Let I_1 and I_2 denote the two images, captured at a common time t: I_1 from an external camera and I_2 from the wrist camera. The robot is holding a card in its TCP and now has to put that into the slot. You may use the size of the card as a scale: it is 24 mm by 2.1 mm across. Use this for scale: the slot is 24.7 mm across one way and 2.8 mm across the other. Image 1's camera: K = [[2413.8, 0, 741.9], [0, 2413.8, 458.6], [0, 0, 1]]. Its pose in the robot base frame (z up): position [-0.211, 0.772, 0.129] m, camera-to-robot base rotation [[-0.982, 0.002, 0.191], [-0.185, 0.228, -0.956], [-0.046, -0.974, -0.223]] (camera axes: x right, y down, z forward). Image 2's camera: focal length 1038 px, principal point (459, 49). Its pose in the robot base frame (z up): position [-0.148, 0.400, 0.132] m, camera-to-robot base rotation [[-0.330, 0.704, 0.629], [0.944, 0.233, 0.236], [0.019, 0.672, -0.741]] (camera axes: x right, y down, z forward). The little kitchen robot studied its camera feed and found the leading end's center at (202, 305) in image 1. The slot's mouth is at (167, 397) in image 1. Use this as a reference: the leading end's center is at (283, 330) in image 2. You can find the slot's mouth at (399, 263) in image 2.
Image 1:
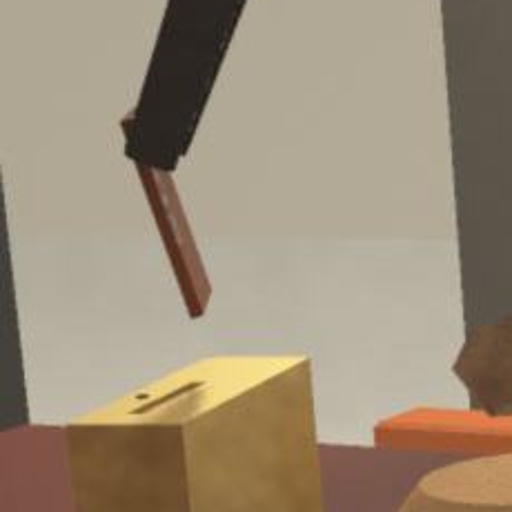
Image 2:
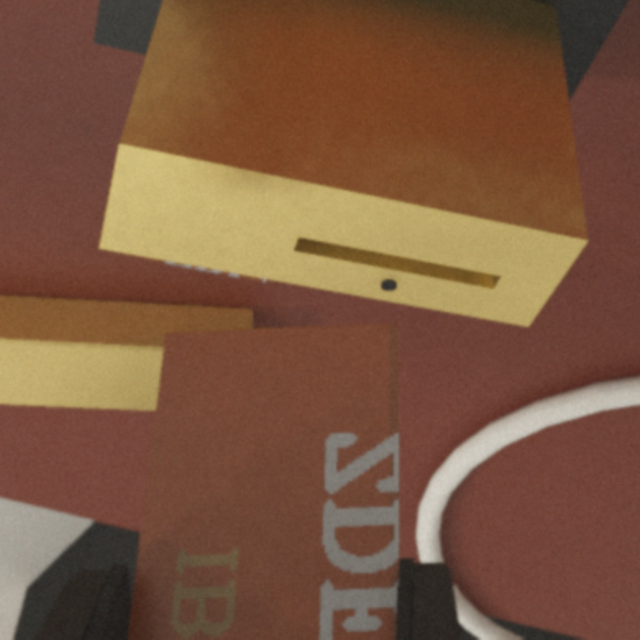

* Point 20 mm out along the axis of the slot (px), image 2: (394, 424)
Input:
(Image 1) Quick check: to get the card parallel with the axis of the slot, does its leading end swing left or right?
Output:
Left
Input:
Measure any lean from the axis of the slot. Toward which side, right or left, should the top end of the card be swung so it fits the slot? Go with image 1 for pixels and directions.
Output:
right
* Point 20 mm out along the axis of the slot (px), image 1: (154, 270)
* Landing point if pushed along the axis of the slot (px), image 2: (295, 235)
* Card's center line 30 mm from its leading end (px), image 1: (137, 124)
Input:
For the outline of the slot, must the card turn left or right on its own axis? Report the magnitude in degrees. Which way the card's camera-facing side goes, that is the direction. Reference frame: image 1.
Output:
Left, 19.5°
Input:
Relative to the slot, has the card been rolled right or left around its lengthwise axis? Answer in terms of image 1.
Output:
Right
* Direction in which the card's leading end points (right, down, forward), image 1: [0.28, 0.92, 0.27]
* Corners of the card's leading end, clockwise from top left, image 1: (200, 294), (212, 290), (204, 316), (191, 320)
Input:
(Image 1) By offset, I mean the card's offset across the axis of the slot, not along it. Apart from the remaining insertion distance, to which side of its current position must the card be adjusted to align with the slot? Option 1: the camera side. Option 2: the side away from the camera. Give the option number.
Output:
1
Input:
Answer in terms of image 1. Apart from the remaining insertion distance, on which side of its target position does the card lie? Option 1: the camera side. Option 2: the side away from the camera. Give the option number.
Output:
2
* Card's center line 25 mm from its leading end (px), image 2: (267, 600)
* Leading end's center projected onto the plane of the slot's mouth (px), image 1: (209, 381)
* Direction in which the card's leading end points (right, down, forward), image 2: [-0.04, -0.83, 0.56]
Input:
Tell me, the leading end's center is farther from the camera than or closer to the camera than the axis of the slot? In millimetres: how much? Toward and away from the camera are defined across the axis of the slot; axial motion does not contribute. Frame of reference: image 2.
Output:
Closer, 4.3 mm
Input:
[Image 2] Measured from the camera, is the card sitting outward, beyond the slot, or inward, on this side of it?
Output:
Inward
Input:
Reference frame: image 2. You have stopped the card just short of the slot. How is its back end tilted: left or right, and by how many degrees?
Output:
Right, 2.6°
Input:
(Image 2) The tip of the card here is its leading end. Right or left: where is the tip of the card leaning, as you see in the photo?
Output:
left
